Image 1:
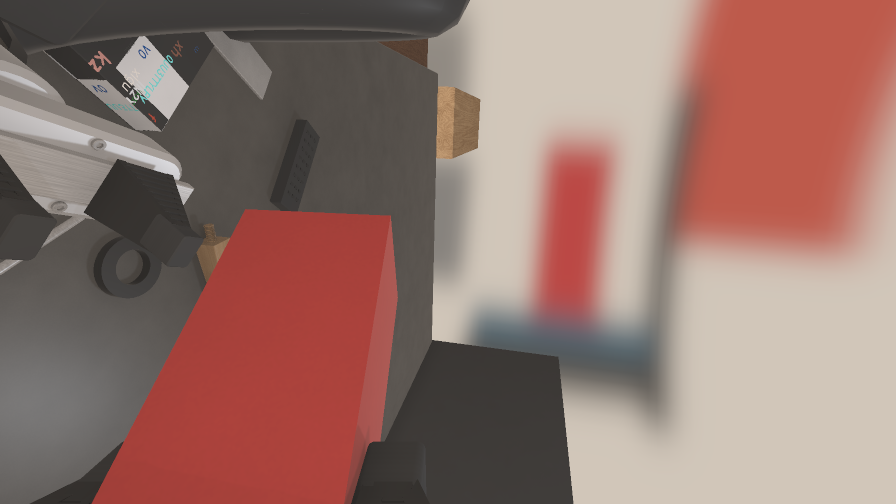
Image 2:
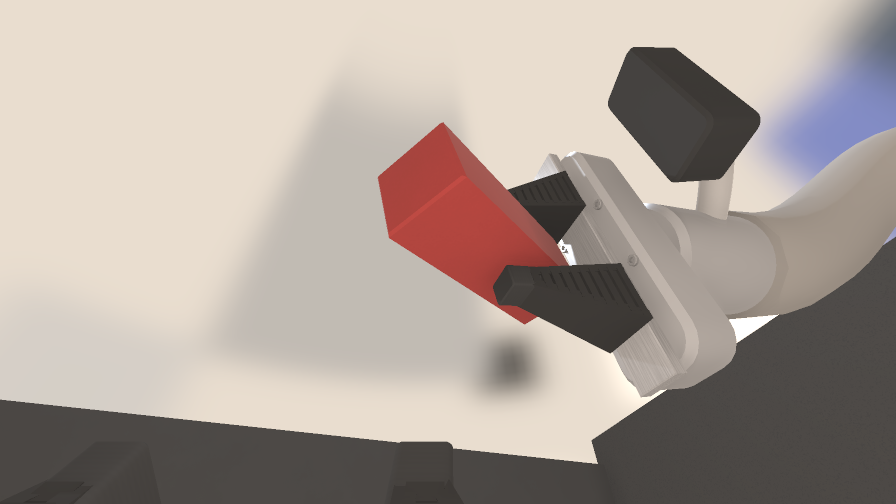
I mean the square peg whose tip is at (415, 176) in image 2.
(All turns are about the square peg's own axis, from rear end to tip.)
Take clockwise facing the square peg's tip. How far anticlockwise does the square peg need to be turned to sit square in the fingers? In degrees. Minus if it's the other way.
-3
